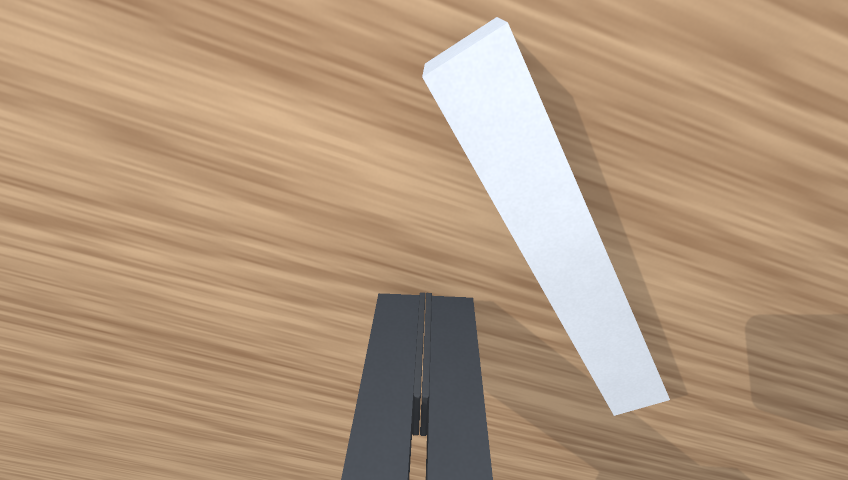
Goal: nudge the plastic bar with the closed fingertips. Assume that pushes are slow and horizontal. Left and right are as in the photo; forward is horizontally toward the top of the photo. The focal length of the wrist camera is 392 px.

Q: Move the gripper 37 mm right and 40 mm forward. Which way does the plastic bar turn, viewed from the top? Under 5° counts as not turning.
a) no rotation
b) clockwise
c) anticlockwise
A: b

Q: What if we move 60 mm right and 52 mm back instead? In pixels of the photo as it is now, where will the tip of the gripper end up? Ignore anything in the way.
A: (583, 417)

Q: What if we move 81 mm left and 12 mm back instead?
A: (181, 332)

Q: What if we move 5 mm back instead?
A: (425, 323)
